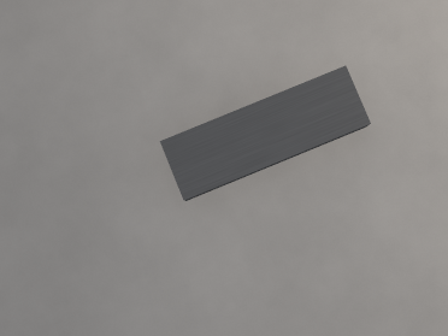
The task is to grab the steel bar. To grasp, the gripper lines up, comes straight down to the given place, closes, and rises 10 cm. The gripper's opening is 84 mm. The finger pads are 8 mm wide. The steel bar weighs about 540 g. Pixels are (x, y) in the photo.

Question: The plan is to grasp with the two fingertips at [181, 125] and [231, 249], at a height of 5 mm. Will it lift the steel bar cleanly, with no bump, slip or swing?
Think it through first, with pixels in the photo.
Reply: Way in: clear.
The fingers overlap it by 10 mm from their tips.
Width at the pads: 39 mm
Once gripped, the pads press on it about 10° from head-on.
Weight: about 540 g
Center of mass: [265, 134], 46 mm horizontally from the middle of where it's gripped
That's more twist than the pads can resist.
Answer: No
